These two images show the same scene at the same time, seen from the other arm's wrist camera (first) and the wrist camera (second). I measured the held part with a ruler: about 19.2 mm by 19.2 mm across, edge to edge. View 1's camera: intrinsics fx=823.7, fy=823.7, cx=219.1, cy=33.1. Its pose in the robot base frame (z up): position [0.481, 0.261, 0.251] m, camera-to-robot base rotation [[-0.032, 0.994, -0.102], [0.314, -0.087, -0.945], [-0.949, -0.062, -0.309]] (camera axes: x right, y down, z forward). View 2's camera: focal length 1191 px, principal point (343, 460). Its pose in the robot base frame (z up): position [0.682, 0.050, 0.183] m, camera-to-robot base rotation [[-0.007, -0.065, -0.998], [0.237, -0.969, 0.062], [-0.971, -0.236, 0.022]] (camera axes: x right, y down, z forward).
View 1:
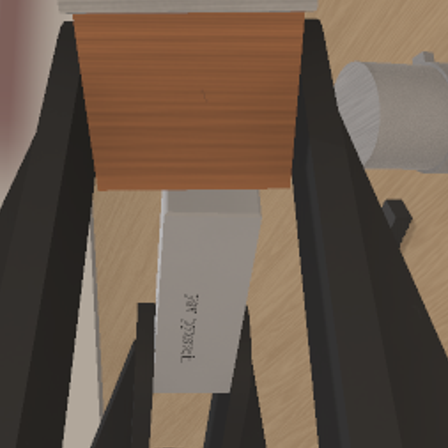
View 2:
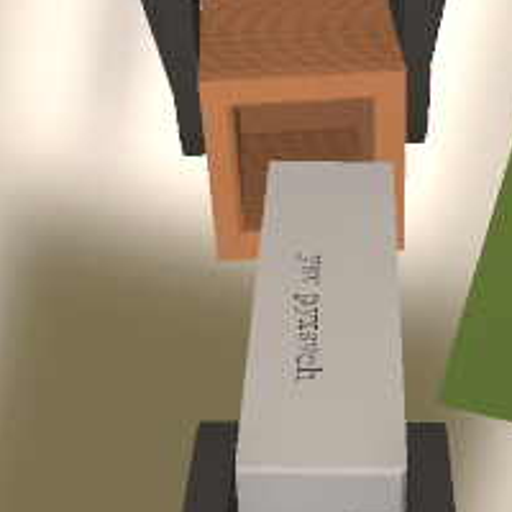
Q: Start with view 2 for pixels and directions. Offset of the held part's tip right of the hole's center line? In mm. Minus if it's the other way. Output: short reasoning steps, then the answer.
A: Tip at (331, 214), hole at (307, 171)
Gap along the axis ≈ 15.9 mm
Pushed straight in, it lands at (325, 167)
Its miss has a component of 18.4 px right
Scale that way ≈ 5.84 px/mm
Offset = 18.4 / 5.84 = 3.2 mm
Final answer: 3.2

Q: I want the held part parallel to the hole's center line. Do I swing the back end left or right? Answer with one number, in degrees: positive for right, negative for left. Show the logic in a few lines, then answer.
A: Tip at (331, 214)
50 mm back along its center line: (325, 412)
If it were straight, that would be at (357, 410)
The difference has a component of 31.7 px left
At about 7.7 px/mm, that's 31.7 / 7.7 = 4.1 mm
Its back end leans asin(4.1 / 50) = 5° that way, so its tip points right
Final answer: 5
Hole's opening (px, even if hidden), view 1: (194, 120)
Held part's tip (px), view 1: (211, 177)
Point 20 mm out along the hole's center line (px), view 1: (196, 188)
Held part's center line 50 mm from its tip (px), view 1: (195, 312)
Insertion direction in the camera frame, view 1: [0.00, -0.77, -0.64]
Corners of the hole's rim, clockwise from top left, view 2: (232, 110), (375, 102), (375, 227), (244, 234)
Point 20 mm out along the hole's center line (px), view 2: (313, 231)
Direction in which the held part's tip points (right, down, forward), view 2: [0.01, -0.67, 0.74]
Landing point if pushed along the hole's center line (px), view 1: (211, 122)
